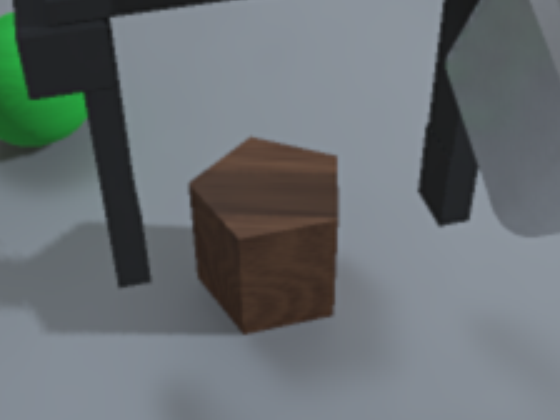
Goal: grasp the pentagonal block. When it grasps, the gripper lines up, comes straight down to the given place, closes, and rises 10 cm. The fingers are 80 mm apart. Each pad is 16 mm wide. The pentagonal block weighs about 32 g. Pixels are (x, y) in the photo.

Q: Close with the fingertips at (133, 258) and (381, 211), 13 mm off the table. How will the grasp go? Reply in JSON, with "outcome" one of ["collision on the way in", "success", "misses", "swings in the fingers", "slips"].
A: {"outcome": "success"}
